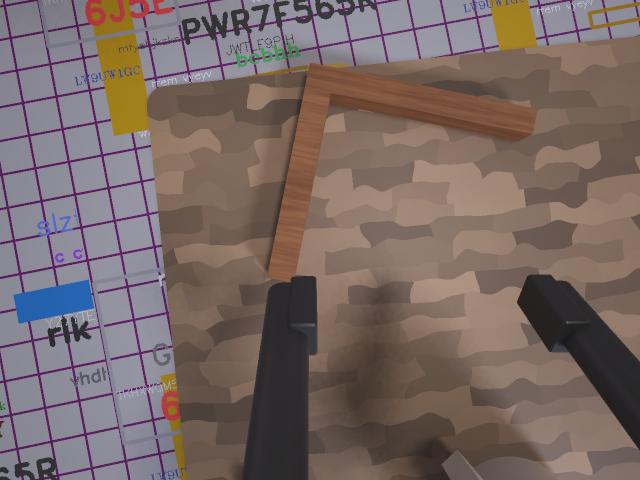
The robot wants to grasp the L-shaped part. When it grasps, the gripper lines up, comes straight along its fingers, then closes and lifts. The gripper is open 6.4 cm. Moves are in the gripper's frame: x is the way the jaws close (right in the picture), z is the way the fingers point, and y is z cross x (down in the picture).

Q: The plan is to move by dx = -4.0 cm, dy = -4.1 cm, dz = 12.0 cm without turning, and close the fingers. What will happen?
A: The fingers miss it, and close on air.

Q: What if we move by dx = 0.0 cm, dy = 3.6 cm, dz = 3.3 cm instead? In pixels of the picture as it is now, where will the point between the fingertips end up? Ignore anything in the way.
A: [388, 302]

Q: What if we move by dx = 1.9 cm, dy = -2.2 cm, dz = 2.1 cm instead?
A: [472, 195]
